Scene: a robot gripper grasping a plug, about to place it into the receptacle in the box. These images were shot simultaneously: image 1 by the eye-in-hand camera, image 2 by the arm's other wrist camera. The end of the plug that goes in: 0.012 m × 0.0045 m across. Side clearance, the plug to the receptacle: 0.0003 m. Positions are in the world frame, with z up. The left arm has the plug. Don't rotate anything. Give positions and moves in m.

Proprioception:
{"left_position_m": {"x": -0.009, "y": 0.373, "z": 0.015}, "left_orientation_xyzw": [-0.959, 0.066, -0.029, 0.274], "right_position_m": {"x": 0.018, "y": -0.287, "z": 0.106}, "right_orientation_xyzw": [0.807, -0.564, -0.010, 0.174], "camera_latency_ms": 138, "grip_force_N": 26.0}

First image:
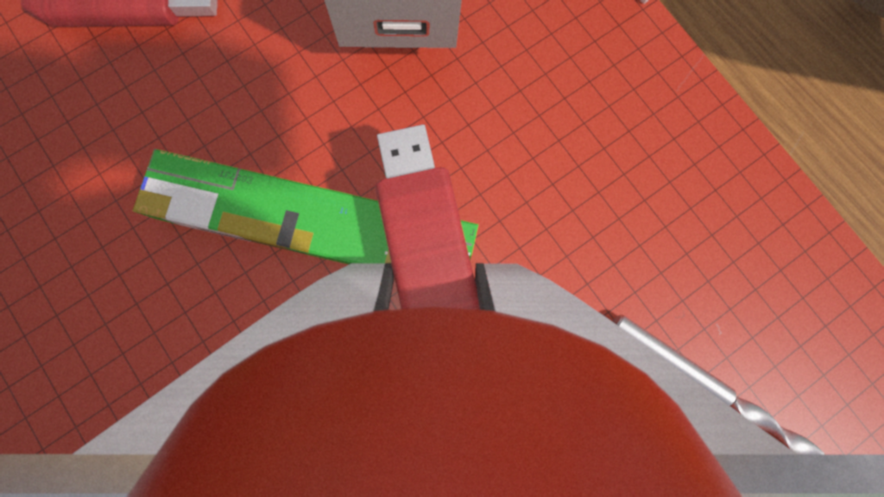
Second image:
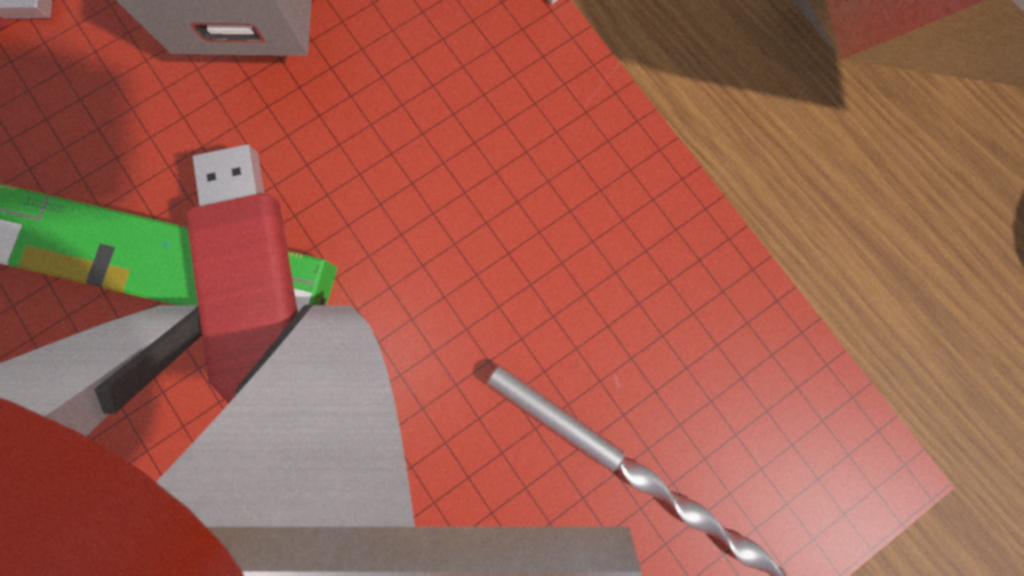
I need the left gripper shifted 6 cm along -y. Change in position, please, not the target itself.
{"x": 0.000, "y": -0.060, "z": 0.000}
